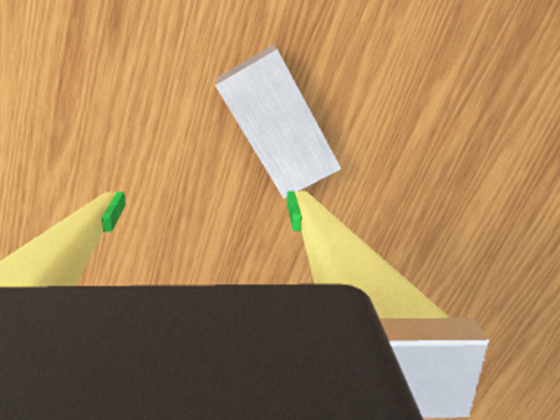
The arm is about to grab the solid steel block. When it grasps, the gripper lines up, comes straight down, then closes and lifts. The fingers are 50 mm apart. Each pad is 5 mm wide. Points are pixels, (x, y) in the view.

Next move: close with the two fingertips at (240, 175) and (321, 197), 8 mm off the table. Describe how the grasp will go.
A finger catches its edge, and pushes it aside.
